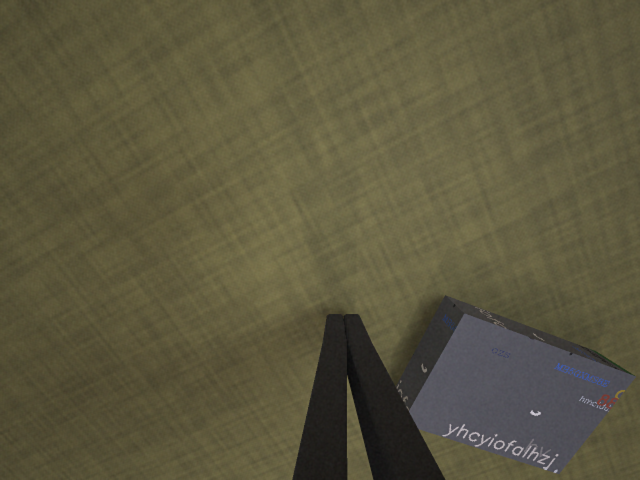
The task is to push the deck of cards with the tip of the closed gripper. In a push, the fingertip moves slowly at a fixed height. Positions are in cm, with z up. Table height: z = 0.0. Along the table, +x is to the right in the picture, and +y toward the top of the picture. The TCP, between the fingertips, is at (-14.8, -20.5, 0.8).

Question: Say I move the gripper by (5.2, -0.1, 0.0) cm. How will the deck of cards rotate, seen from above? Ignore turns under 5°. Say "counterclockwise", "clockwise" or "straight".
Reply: clockwise
